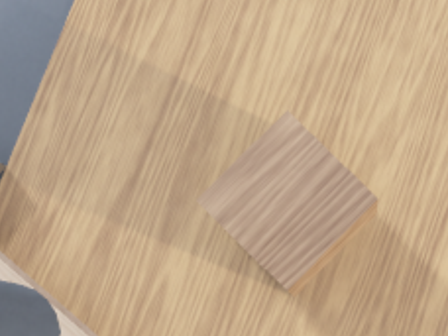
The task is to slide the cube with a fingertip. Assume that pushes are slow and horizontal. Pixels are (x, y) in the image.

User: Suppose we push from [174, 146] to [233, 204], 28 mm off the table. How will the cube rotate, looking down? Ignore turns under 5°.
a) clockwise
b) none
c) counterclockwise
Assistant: c
